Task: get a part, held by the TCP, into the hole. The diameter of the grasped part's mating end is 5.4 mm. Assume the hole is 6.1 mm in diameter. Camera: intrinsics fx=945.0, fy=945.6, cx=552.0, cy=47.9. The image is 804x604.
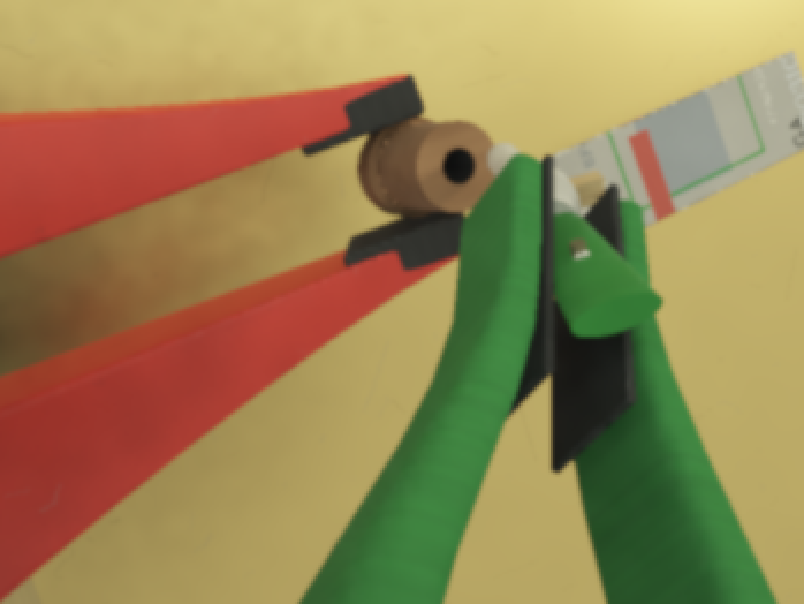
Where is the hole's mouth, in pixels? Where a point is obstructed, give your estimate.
x=458, y=166

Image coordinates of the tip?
x=503, y=158

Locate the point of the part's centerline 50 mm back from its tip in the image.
x=593, y=281

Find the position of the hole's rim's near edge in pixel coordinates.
x=442, y=166

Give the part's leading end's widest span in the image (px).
33 px

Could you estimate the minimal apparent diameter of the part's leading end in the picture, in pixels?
31 px

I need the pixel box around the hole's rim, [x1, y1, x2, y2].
[442, 147, 475, 184]

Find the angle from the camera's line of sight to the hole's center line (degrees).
26.5°

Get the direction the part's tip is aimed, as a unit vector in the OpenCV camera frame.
[-0.25, -0.16, 0.96]

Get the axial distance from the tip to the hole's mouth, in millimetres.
7.6 mm

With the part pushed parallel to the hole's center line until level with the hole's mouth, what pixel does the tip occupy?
x=480, y=158

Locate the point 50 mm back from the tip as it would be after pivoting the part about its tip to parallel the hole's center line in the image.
x=712, y=152

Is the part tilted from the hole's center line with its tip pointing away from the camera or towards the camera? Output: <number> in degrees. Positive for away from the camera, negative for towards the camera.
17.4

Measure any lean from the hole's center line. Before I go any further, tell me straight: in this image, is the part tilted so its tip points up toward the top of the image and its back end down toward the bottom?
Yes

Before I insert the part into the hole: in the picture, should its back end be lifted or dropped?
Lifted

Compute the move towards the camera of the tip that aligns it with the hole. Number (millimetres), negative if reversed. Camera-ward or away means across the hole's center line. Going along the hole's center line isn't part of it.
4.1

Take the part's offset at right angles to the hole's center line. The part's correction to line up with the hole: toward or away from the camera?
Toward

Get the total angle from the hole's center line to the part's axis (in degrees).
23.5°
